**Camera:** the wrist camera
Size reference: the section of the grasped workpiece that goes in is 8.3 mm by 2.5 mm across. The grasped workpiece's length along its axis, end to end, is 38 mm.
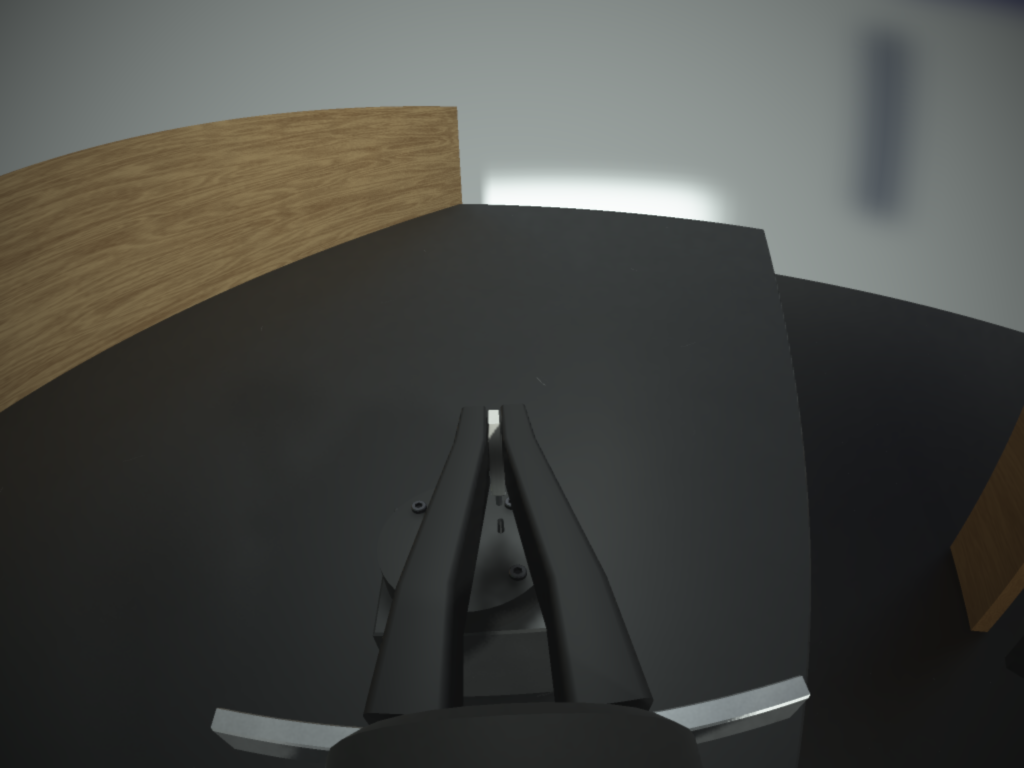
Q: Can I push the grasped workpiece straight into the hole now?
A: Yes. It's lined up and straight, so push it straight in.
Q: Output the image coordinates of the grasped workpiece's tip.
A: (498, 499)
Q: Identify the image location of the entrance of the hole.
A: (500, 525)
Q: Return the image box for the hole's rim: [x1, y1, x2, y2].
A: [497, 518, 504, 533]
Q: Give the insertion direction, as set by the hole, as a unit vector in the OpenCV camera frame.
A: [0.03, 0.87, 0.49]
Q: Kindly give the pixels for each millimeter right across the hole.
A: 2.5
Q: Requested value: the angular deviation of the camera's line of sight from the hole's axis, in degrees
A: 45°
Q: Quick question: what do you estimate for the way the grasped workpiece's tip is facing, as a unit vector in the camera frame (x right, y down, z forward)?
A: [0.03, 0.87, 0.49]
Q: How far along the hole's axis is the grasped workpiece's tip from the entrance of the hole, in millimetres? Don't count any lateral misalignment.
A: 15.0 mm
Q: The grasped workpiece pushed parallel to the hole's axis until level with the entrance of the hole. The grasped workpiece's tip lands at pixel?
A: (500, 525)
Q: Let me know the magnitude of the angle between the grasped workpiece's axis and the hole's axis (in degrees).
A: 0°
